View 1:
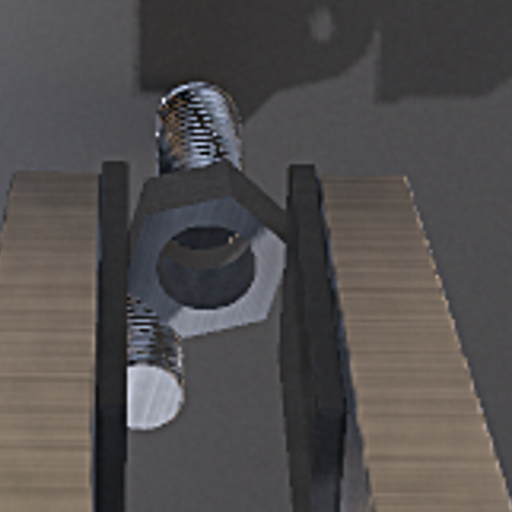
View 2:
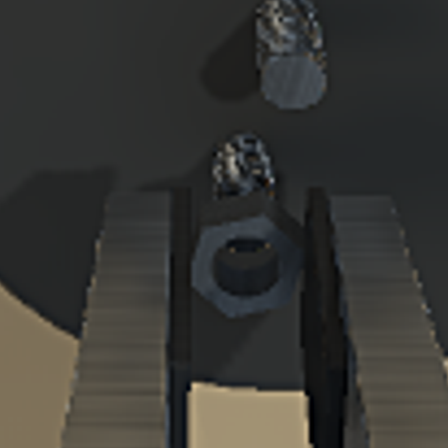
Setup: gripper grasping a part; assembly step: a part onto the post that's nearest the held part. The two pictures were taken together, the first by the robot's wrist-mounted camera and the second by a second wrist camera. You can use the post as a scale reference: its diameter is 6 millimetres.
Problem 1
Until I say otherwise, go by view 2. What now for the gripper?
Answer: It's lined up and straight, so guide it straight on.
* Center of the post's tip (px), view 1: (202, 214)
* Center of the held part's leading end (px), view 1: (204, 228)
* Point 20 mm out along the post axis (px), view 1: (211, 381)
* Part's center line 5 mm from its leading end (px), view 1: (206, 267)
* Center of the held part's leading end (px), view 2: (245, 238)
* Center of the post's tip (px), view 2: (245, 227)
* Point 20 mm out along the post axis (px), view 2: (250, 347)
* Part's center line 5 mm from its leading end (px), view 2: (246, 266)
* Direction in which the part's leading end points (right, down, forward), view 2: [0.02, -0.52, 0.86]
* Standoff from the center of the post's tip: 0.19 cm
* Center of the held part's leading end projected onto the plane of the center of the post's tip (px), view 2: (244, 228)
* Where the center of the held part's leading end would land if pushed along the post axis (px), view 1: (203, 213)
